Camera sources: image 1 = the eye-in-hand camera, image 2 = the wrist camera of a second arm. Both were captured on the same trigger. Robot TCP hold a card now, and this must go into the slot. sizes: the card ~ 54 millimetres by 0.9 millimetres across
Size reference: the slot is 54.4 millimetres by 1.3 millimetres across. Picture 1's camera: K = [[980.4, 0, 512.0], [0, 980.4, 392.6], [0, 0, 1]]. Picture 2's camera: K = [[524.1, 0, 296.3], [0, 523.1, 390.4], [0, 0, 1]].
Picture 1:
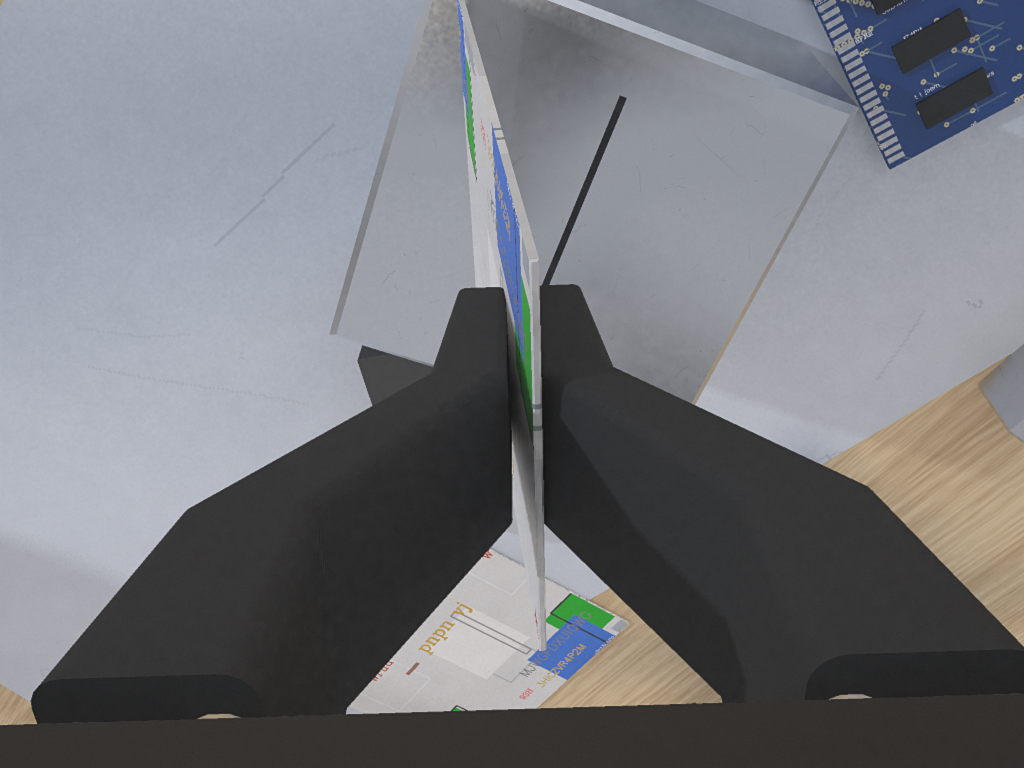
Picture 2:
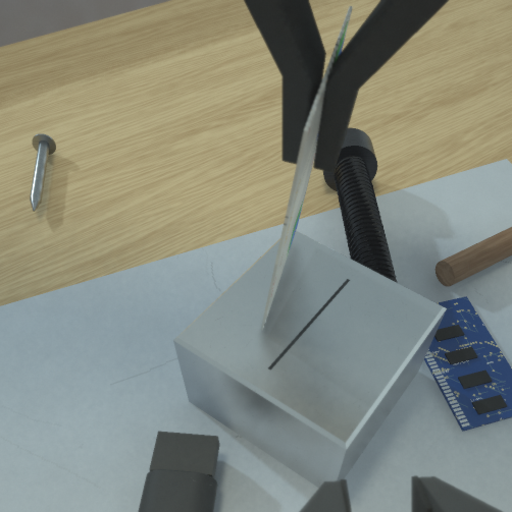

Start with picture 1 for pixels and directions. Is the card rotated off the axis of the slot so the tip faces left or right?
Left
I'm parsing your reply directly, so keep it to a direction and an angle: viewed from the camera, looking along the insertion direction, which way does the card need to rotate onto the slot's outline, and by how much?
clockwise 21°
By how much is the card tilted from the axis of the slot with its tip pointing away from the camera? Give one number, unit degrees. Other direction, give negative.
-3
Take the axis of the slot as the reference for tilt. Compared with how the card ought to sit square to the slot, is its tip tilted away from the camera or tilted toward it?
Toward it
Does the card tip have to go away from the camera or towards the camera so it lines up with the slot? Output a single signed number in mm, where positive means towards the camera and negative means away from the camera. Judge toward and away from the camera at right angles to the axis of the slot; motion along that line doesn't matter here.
-15
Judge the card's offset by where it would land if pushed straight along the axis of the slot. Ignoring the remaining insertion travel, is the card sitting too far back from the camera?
No.
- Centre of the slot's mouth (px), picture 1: (566, 234)
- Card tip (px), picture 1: (469, 154)
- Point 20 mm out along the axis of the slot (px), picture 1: (567, 284)
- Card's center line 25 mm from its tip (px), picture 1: (483, 220)
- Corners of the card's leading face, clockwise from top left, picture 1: (457, 2), (462, 1), (480, 281), (475, 282)
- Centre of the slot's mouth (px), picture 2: (311, 321)
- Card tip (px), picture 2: (280, 275)
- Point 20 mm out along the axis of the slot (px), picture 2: (315, 285)
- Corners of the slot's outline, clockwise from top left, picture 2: (346, 280), (348, 281), (272, 368), (269, 366)
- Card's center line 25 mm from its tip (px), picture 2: (290, 231)
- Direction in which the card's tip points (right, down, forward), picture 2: [-0.18, 0.42, 0.89]
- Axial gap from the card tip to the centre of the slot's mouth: 3 mm
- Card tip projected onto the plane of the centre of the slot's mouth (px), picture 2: (279, 280)
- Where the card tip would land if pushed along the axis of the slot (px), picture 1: (470, 148)
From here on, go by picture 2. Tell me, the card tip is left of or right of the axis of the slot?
Left
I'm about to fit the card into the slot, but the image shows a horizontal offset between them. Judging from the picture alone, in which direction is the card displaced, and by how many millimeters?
Left, 13 mm.
